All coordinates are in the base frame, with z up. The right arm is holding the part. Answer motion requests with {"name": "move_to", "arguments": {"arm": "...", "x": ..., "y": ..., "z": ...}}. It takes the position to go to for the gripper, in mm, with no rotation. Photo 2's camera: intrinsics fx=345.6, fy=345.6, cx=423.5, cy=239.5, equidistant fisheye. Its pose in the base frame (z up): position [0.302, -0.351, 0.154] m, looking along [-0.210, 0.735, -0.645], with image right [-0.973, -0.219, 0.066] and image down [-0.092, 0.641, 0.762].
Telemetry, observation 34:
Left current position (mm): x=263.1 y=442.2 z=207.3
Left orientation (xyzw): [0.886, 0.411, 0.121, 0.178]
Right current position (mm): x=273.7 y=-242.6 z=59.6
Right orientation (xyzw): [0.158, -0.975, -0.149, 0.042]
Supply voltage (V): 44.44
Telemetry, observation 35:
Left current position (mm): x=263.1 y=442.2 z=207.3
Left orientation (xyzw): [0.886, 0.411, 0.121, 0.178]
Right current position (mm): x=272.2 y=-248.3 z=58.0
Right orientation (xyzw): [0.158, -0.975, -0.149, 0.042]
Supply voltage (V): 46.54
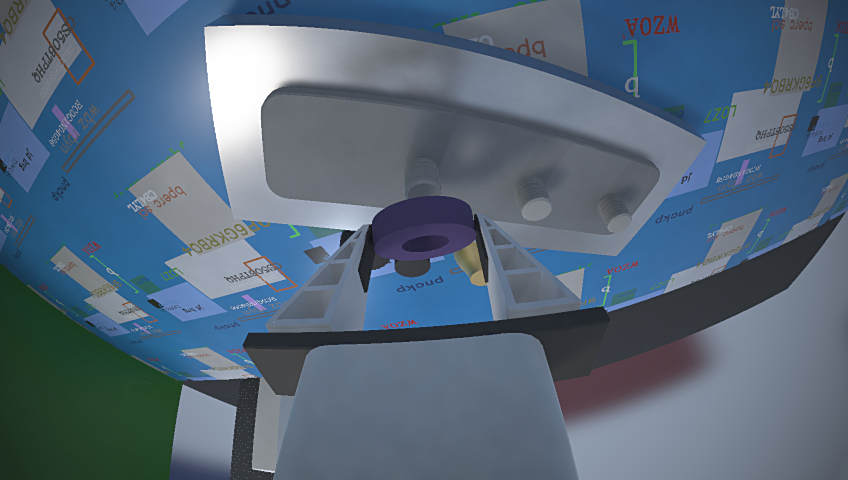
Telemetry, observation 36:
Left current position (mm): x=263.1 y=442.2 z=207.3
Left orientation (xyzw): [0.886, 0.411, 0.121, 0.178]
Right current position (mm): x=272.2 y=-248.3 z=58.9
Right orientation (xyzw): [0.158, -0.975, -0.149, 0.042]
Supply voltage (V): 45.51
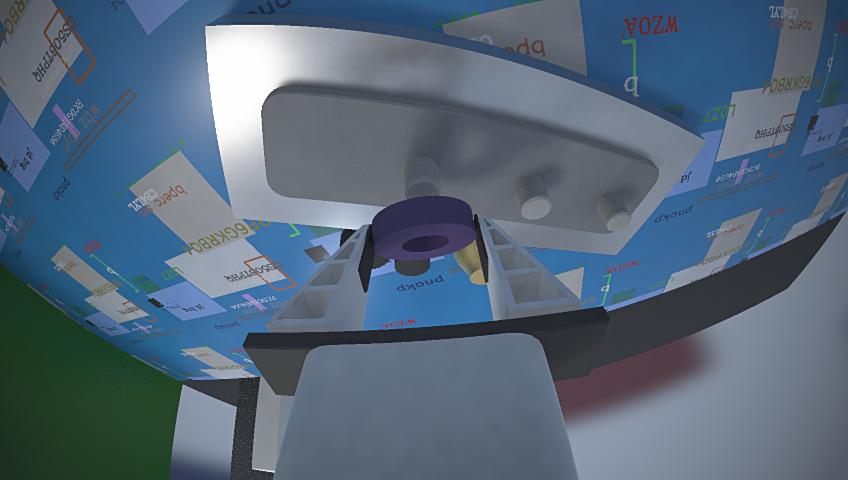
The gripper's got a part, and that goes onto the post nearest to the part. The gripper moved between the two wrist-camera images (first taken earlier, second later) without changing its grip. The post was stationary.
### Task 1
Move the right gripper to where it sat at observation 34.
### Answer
{"name": "move_to", "arguments": {"arm": "right", "x": 273.7, "y": -242.6, "z": 59.6}}
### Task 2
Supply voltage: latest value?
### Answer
45.51 V
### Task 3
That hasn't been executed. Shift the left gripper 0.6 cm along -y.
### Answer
{"name": "move_to", "arguments": {"arm": "left", "x": 263.1, "y": 436.2, "z": 207.3}}
